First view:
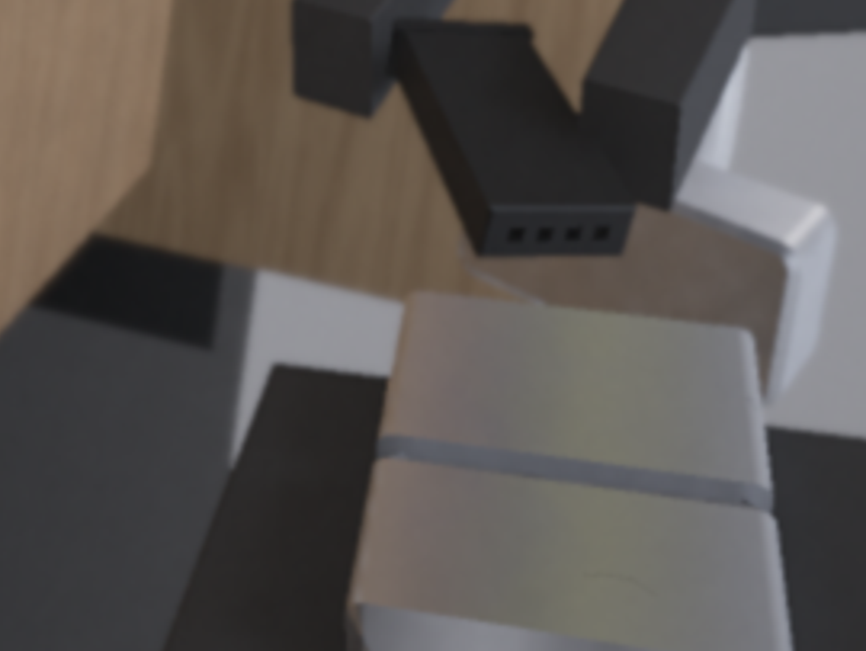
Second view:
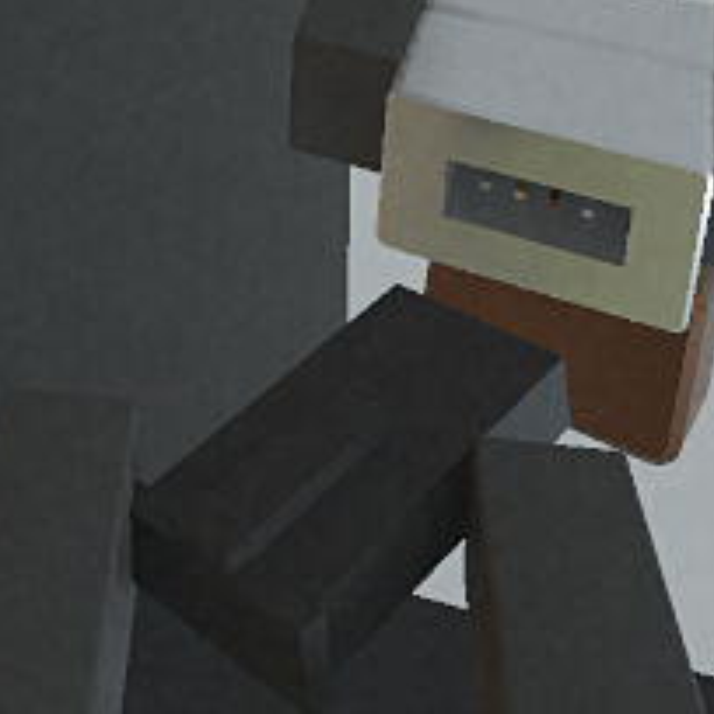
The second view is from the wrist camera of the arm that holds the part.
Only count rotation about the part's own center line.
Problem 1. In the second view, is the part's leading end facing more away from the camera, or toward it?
Away
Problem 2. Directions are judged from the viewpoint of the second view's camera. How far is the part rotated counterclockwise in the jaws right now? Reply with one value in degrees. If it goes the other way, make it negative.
10
